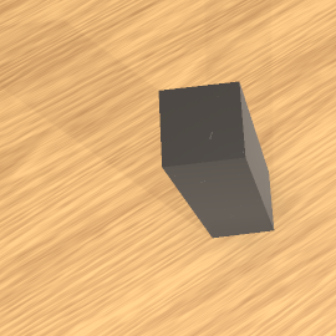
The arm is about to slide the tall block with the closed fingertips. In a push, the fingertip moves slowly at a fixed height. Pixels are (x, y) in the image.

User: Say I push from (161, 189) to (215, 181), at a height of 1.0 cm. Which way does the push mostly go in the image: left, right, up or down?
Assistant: right

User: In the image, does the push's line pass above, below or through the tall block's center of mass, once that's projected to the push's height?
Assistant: Above it

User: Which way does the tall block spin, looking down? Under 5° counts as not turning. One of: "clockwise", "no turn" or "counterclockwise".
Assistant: clockwise
